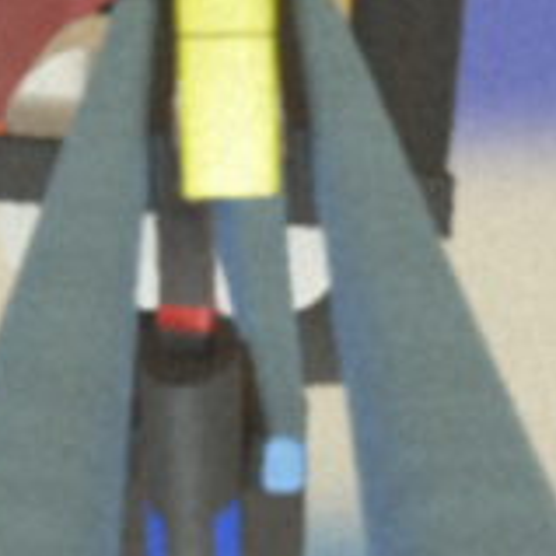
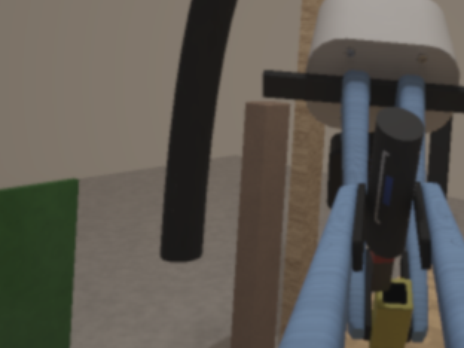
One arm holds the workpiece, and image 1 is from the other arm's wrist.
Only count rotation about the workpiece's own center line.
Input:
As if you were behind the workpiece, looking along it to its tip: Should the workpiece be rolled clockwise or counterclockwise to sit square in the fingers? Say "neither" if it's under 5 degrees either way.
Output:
Clockwise
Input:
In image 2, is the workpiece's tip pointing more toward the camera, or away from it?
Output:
Away
